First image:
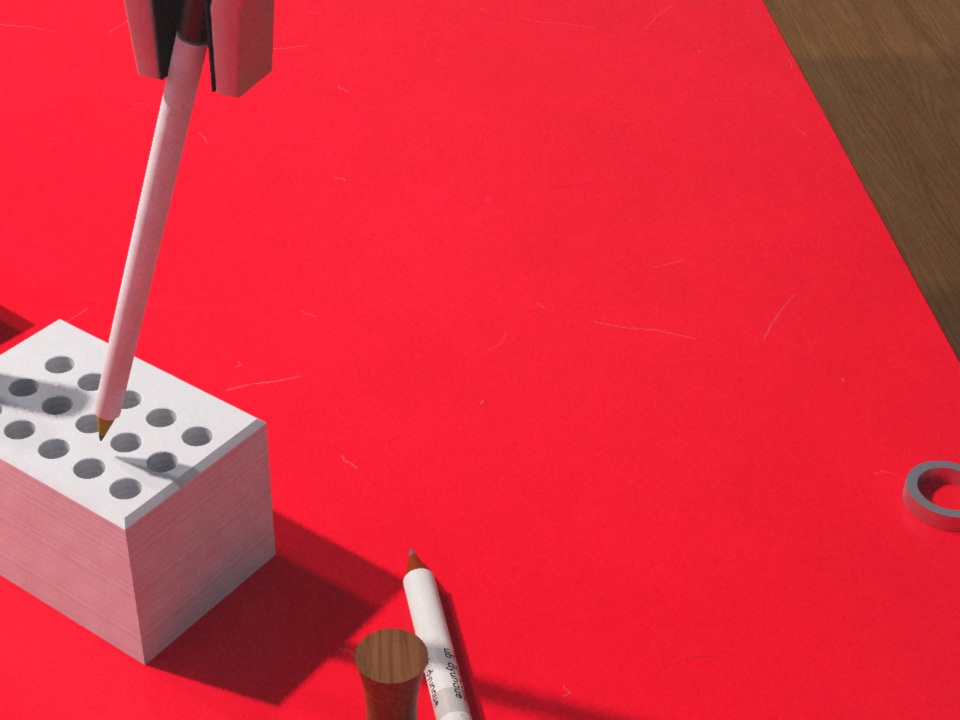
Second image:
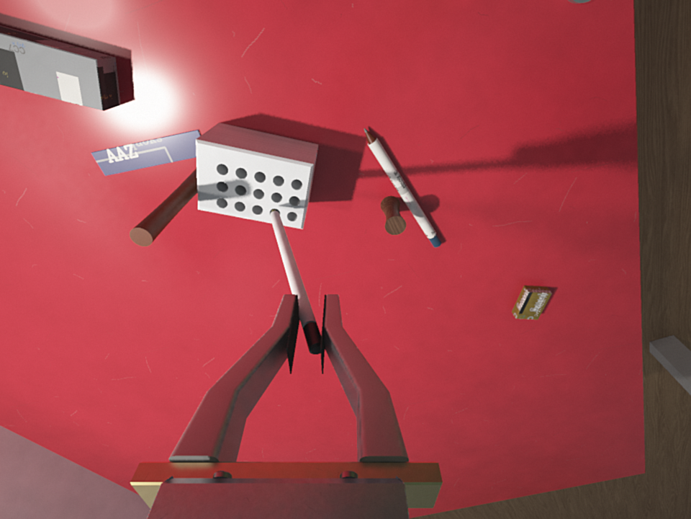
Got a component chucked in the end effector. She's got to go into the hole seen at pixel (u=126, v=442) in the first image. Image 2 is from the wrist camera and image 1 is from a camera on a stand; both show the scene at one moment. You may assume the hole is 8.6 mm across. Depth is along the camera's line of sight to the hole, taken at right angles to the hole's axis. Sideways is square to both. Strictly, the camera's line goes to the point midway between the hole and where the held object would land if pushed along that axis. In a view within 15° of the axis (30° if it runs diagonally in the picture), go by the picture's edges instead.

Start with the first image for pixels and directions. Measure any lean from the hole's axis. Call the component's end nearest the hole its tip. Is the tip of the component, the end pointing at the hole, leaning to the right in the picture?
No

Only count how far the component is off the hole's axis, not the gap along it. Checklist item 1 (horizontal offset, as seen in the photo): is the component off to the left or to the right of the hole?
Left

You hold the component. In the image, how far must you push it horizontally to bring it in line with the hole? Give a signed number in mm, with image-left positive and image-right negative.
-6.8 mm

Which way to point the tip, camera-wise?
Toward the camera.

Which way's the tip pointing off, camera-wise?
Away from the camera.

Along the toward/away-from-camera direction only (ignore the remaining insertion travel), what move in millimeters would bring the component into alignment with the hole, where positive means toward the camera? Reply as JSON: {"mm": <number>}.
{"mm": -3.6}
